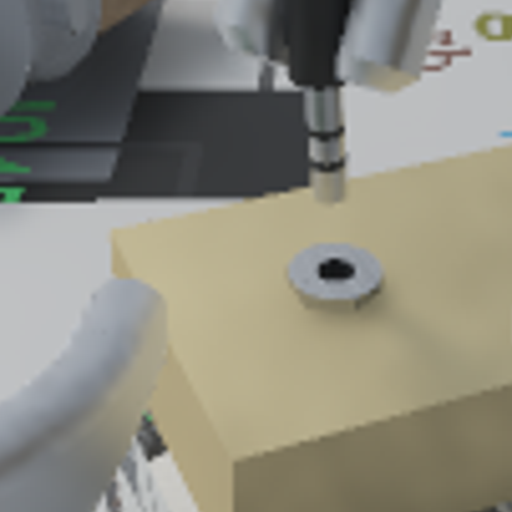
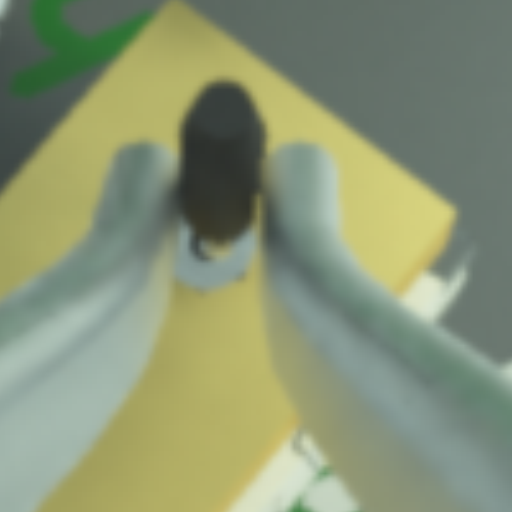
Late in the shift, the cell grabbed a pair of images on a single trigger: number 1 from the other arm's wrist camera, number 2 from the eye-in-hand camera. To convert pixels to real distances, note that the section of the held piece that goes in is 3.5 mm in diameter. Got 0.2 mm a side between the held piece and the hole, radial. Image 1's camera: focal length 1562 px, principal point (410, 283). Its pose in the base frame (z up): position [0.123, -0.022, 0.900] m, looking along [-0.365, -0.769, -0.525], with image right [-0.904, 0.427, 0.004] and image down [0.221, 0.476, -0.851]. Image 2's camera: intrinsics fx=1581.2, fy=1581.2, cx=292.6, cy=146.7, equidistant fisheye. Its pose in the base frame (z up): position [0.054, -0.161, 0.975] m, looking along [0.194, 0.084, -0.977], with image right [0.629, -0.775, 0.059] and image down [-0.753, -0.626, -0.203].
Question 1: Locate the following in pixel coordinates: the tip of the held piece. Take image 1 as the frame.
(330, 199)
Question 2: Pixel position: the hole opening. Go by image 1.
(335, 270)
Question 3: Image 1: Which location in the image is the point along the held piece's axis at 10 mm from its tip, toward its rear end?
(325, 110)
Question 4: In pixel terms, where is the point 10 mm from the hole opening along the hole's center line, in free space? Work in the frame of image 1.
(337, 188)
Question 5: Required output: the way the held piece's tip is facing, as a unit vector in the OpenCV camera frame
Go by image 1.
[0.02, 0.82, 0.58]
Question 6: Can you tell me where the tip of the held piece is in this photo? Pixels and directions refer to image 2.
(217, 242)
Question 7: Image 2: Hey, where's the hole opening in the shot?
(208, 242)
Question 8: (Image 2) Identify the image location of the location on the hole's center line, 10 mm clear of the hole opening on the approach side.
(199, 220)
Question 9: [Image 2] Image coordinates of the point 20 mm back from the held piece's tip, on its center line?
(220, 190)
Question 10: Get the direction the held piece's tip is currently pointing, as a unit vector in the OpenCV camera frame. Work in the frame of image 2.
[-0.06, 0.27, 0.96]
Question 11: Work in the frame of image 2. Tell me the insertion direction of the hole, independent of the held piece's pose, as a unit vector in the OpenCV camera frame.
[0.03, 0.27, 0.96]
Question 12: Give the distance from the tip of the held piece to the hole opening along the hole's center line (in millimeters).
7
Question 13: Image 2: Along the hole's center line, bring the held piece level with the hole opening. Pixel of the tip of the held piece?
(223, 257)
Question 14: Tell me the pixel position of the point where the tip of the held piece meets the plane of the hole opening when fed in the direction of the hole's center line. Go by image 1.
(329, 258)
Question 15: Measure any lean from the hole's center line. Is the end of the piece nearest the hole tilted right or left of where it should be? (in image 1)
right
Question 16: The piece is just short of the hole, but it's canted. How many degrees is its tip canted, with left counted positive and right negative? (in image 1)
-4.2°
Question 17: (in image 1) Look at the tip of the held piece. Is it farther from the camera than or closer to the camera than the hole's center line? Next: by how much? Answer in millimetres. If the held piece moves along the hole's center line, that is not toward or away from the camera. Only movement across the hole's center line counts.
2 mm farther
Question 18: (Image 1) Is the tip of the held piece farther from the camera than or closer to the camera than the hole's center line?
farther
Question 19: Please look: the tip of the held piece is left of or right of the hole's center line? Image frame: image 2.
right
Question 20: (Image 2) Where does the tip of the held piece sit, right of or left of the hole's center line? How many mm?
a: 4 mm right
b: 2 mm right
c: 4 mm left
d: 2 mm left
b
